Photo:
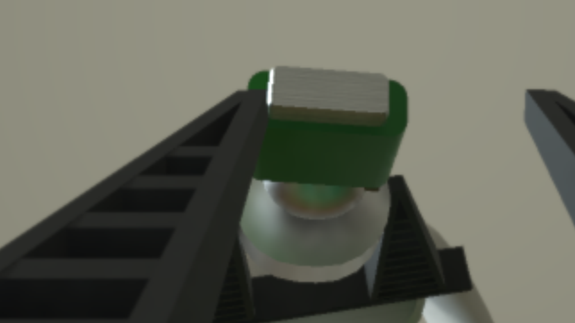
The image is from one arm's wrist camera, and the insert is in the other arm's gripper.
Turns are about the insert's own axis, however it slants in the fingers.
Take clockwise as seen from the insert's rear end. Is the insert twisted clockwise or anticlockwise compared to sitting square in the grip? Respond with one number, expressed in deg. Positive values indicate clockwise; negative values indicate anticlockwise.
-11
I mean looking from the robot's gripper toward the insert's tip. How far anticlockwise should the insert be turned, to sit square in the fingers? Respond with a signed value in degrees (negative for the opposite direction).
-11
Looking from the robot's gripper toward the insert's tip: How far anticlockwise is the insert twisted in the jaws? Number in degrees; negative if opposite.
11
